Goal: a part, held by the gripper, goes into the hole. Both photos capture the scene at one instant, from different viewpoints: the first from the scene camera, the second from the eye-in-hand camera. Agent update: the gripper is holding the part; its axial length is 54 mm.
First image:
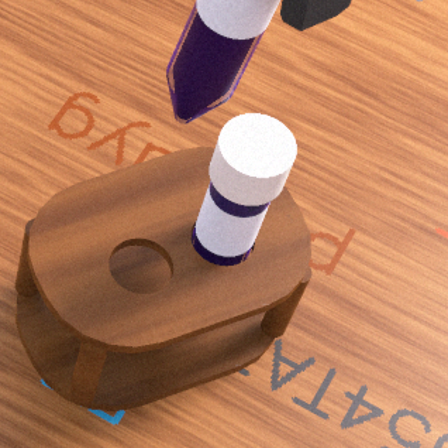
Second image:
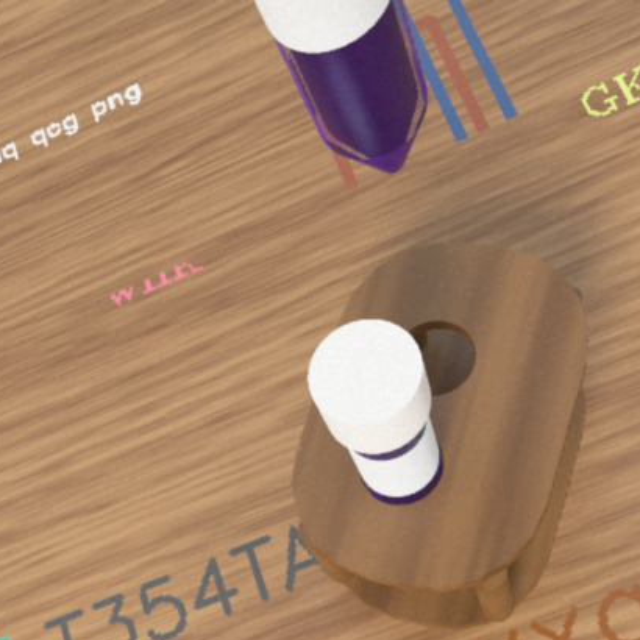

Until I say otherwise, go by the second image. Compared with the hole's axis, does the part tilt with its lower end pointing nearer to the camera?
No
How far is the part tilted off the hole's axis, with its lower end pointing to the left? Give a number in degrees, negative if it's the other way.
-4
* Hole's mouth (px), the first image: x=141, y=265
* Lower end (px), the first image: x=182, y=117
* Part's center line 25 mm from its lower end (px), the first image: x=229, y=16
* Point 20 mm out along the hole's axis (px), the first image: x=159, y=207
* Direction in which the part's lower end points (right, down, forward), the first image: [-0.13, 0.51, 0.85]
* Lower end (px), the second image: x=392, y=161
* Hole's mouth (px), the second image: x=434, y=358
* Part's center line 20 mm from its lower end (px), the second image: x=346, y=41
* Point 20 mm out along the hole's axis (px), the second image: x=416, y=287
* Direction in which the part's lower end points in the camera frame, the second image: [0.31, 0.18, 0.93]
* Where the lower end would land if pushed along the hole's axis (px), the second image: x=439, y=357
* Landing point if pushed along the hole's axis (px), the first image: x=138, y=263
